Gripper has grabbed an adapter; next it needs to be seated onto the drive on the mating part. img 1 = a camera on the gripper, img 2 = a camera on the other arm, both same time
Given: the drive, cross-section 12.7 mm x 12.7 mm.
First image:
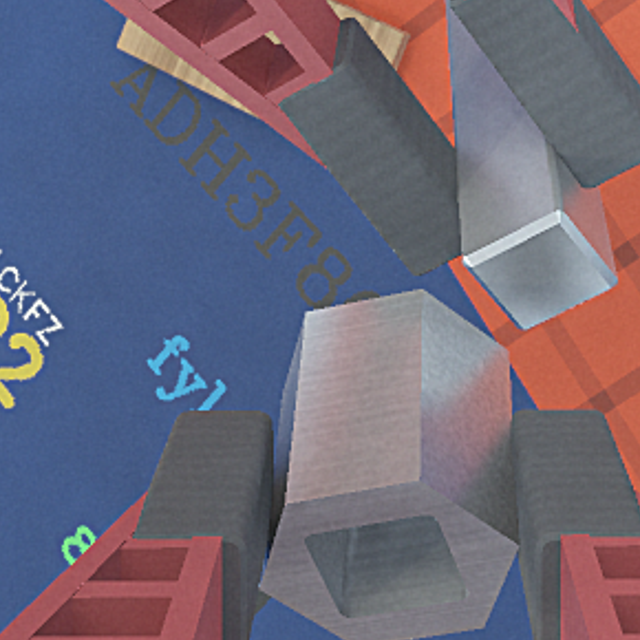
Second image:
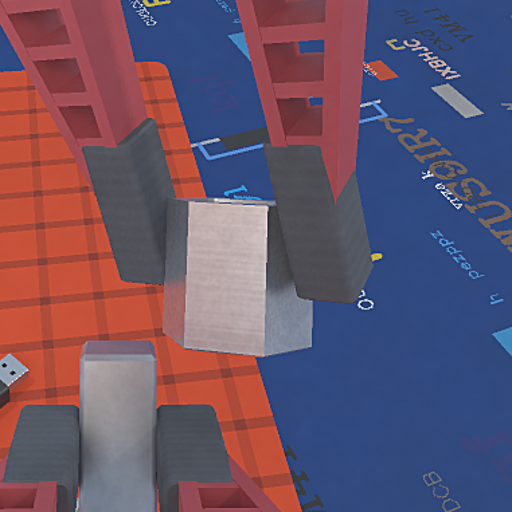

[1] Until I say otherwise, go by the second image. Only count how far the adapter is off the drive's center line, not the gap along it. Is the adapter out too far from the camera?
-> Yes
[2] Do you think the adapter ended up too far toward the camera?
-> No
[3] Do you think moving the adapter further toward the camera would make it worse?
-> No
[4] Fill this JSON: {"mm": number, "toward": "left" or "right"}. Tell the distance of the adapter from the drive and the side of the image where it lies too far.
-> {"mm": 20.1, "toward": "right"}
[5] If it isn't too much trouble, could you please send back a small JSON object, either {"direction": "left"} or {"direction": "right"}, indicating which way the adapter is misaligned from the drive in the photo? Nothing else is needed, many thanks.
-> {"direction": "right"}
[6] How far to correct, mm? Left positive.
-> 20.1 mm
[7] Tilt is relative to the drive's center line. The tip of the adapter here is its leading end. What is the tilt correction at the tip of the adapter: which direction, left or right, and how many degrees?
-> Right, 2°
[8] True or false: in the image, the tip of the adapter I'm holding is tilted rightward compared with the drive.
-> False
